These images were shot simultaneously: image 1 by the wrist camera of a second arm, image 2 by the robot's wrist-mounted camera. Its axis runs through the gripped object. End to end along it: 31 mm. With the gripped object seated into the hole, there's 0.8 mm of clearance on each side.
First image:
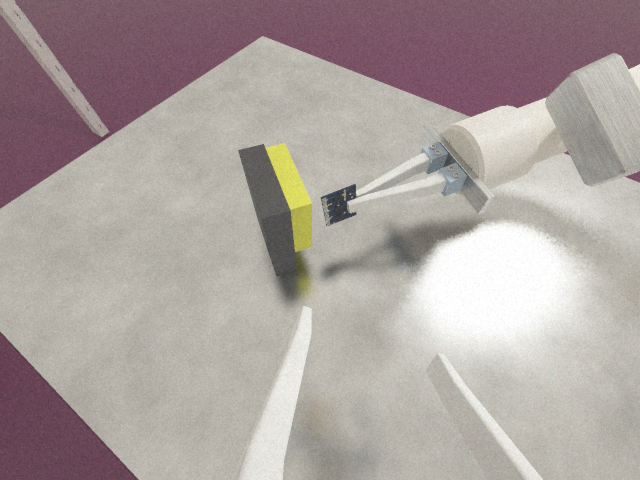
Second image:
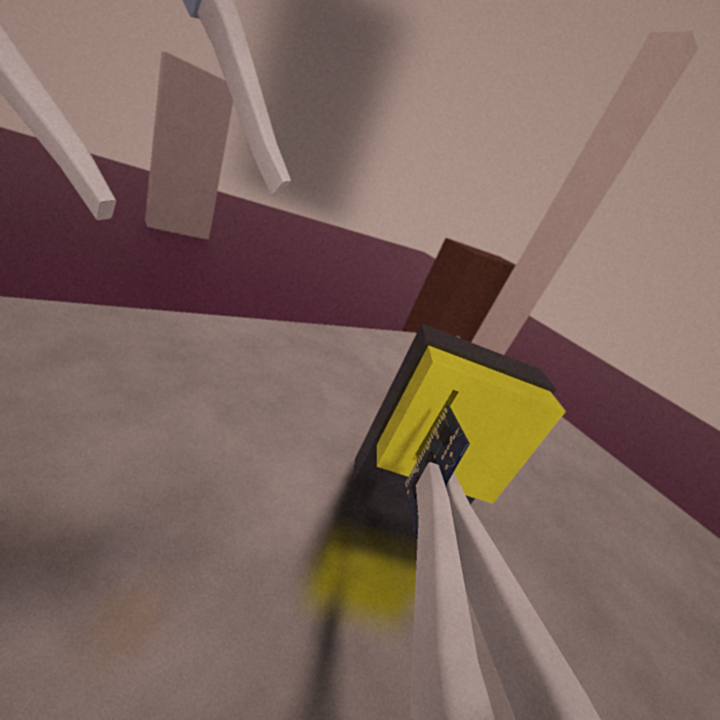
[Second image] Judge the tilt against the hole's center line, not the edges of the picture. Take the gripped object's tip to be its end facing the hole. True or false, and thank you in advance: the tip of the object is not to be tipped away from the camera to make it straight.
True
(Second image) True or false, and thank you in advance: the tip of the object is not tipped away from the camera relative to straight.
False
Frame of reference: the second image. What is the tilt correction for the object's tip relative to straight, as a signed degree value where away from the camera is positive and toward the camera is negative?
-7°
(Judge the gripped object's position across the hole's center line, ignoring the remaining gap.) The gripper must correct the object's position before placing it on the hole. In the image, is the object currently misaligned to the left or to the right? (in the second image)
To the left
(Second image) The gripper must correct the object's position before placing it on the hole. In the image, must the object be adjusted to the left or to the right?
To the right
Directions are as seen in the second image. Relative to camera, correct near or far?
Far
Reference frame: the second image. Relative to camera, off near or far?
Near
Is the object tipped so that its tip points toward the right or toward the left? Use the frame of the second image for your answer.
Its tip points toward the left.
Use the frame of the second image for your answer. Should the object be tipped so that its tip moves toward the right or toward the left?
Its tip should move toward the right.
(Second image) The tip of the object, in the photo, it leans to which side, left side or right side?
left
